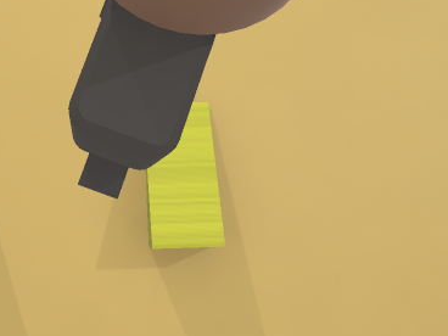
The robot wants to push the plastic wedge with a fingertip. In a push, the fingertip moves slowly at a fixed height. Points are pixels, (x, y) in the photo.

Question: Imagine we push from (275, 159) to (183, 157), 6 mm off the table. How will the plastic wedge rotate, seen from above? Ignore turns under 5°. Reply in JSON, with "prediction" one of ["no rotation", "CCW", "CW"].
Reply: {"prediction": "CCW"}

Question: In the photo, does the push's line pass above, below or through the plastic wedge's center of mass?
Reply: Above it

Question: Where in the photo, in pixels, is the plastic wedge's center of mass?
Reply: (181, 191)

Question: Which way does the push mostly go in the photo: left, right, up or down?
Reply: left
